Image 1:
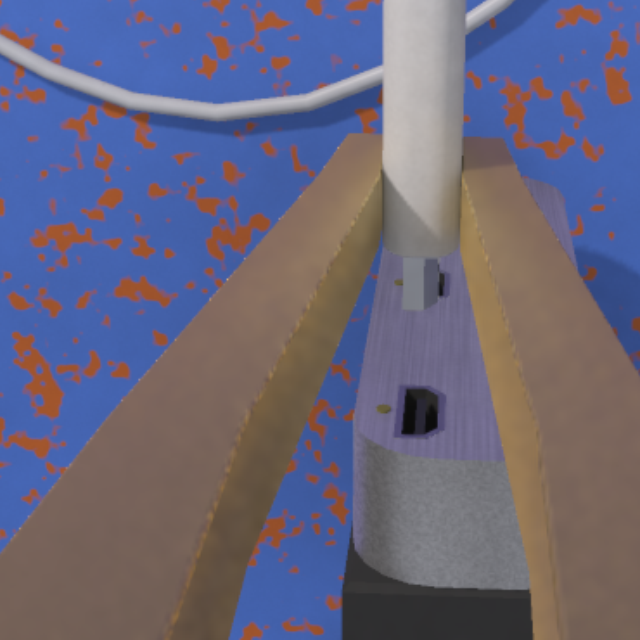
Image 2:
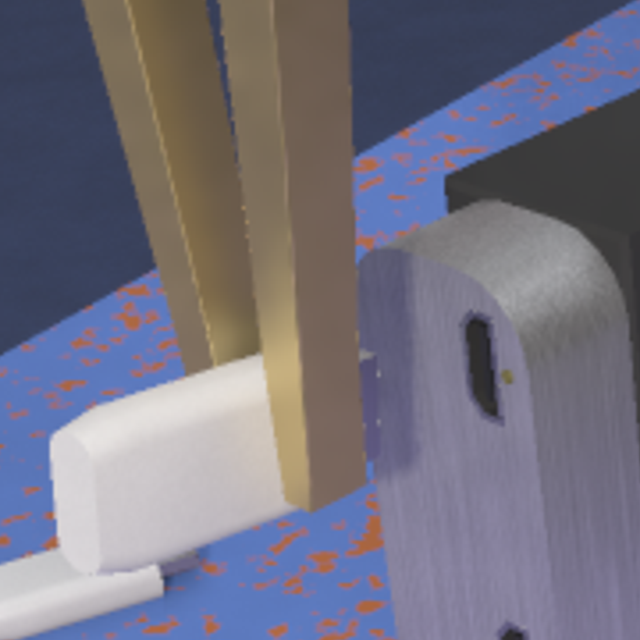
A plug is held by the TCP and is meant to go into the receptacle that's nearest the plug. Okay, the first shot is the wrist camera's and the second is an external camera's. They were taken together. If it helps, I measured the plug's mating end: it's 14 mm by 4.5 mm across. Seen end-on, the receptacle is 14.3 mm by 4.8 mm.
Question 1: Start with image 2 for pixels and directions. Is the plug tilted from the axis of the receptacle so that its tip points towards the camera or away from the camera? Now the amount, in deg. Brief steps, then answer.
Tip at [368, 401]
30 mm back along its center line: [185, 465]
If it were straight, that would be at [187, 491]
The difference has a component of 8.4 px towards the camera
At about 4.12 px/mm, that's 8.4 / 4.12 = 2.0 mm
Its rear end leans asin(2.0 / 30) = 4° that way, so its tip points away from the camera
Answer: 4° away

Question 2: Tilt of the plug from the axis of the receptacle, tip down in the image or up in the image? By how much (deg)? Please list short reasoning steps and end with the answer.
Tip at [368, 401]
30 mm back along its center line: [185, 465]
If it were straight, that would be at [187, 491]
The difference has a component of 24.4 px up in the image
At about 8.22 px/mm, that's 24.4 / 8.22 = 3.0 mm
Its rear end leans asin(3.0 / 30) = 6° that way, so its tip points down in the image
Answer: 6° down

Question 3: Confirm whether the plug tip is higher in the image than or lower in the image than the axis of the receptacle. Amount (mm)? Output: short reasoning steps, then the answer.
Tip at [368, 401], receptacle at [481, 366]
Gap along the axis ≈ 20.0 mm
Pushed straight in, it lands at [480, 345]
Its miss has a component of 18.9 px up in the image
Scale that way ≈ 7.55 px/mm
Offset = 18.9 / 7.55 = 2.5 mm
Answer: 2.5 mm higher

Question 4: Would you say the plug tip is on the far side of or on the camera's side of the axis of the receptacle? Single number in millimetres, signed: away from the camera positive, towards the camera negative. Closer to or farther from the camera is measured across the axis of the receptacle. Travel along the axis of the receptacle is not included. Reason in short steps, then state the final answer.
Image 2: tip at [368, 401], receptacle at [481, 366]
Image 1: tip at [421, 285], receptacle at [420, 411]
Let g be the gap along the axis, d the offset away from image 2's camera, and s the offset downward in image 2
s ≈ -2.5 mm
In image 2 it looks 15.1 mm out along the axis: 0.81 g + 0.59 d = 15.1
In image 1 it looks -0.3 mm across the axis (right is positive): 0.86 d - 0.51 s = -0.3
Solving: g = 20.0 mm, d = -1.8 mm
Answer: -1.8
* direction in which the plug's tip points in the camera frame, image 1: [-0.02, 0.91, 0.41]
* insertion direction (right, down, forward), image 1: [-0.03, 0.95, 0.30]
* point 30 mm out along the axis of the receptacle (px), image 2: [312, 451]
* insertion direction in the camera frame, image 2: [0.67, -0.43, 0.60]
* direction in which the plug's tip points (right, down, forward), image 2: [0.67, -0.33, 0.66]
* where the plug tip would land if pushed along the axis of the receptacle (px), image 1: [418, 421]
